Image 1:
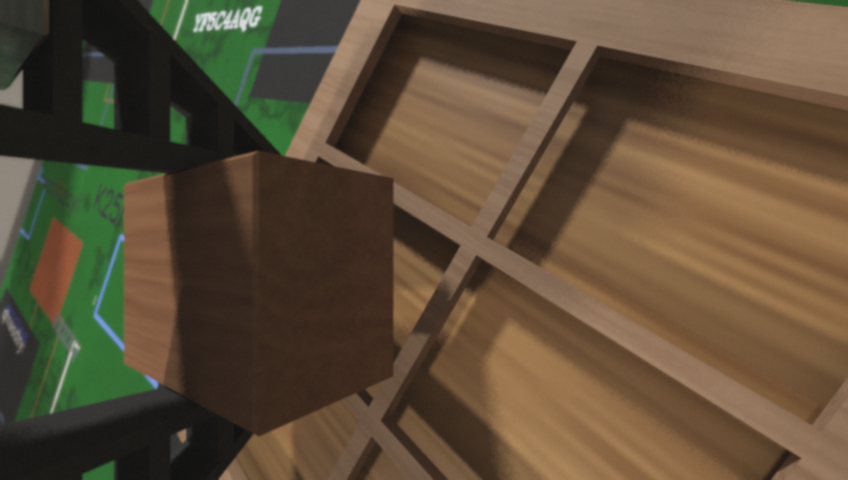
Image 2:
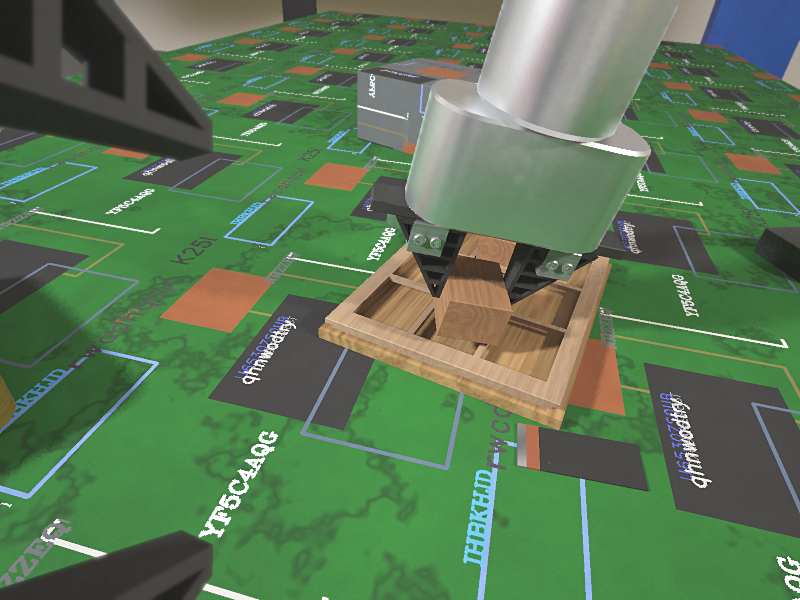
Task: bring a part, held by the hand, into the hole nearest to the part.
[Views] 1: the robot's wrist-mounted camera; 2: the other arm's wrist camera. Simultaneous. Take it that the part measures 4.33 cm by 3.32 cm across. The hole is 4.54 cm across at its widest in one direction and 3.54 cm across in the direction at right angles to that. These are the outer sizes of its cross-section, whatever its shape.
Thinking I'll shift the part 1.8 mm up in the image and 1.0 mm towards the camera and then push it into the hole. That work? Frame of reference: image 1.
No. Swing the part's rear end 10° up in the image and 3° towards the camera, pivoting on its leading end. Turn it 28° clockwise, as seen from its rear end. Then make that move, and slide it straight in.

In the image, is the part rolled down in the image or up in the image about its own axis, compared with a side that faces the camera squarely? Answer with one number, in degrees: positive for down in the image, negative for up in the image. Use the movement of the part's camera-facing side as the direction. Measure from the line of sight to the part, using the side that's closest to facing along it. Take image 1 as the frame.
+6

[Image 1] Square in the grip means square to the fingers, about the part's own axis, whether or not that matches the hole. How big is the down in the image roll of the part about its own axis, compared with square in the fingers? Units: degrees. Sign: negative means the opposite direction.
0
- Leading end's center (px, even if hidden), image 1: [313, 270]
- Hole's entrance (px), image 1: [340, 266]
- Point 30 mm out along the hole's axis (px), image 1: [198, 243]
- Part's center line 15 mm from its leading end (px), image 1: [240, 276]
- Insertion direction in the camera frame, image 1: [0.52, 0.17, 0.84]
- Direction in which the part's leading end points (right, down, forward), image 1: [0.58, 0.00, 0.81]
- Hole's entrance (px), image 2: [457, 322]
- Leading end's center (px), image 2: [462, 314]
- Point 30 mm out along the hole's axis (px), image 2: [464, 278]
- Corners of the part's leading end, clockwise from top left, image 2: [432, 286], [484, 296], [495, 345], [437, 335]
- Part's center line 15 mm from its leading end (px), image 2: [470, 294]
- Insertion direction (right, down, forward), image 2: [-0.05, 0.82, 0.57]
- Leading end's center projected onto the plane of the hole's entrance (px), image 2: [461, 323]
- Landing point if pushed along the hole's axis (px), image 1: [335, 273]

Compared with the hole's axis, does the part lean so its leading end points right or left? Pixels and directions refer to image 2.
Left

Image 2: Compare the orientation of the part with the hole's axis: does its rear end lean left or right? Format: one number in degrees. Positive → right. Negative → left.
+10
